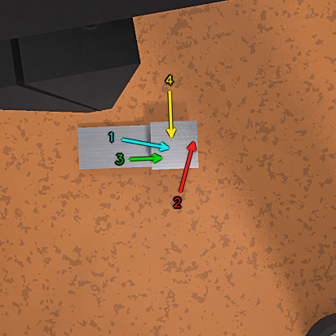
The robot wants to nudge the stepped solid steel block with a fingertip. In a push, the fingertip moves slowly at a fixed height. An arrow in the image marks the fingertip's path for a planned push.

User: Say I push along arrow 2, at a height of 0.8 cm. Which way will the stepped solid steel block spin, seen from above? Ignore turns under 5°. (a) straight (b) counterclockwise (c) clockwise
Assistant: b
